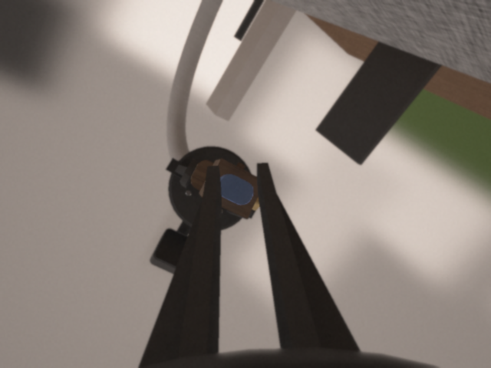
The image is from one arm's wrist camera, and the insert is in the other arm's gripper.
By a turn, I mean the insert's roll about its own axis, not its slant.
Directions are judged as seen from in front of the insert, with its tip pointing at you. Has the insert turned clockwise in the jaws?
no
